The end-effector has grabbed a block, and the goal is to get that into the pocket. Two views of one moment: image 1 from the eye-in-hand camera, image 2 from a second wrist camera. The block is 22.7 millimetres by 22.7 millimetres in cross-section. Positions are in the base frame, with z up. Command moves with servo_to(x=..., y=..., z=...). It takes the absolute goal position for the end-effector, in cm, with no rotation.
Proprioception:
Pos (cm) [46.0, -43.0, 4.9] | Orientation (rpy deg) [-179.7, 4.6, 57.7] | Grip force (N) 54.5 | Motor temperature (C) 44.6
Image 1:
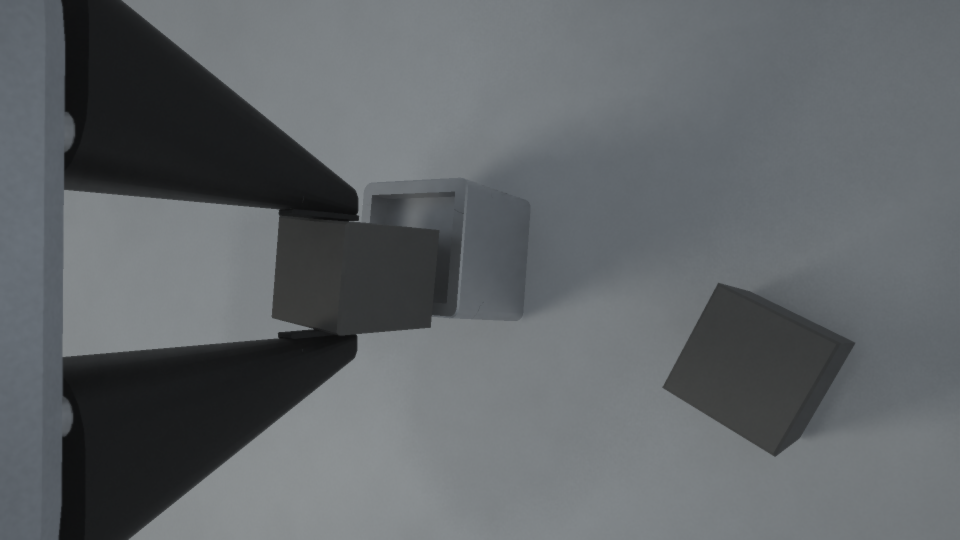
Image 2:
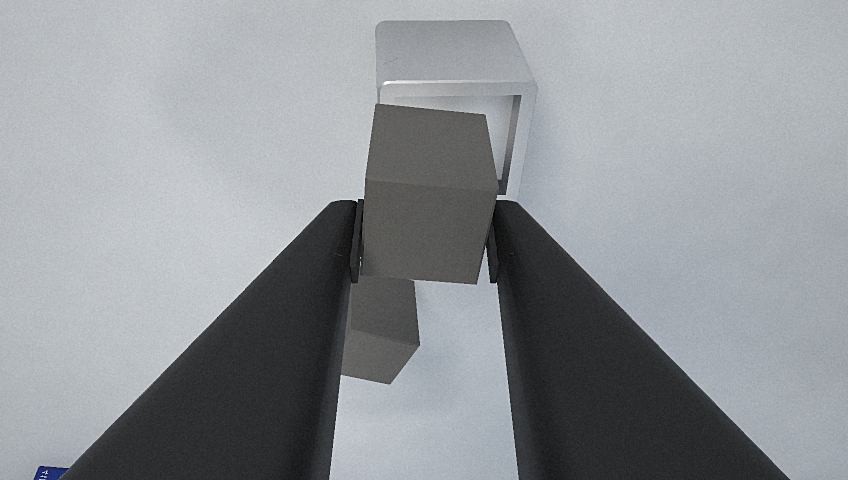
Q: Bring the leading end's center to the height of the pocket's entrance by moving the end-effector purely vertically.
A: servo_to(x=46.0, y=-43.0, z=4.7)
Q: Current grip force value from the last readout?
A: 54.5 N
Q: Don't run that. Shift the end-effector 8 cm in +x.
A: servo_to(x=54.0, y=-43.0, z=4.9)
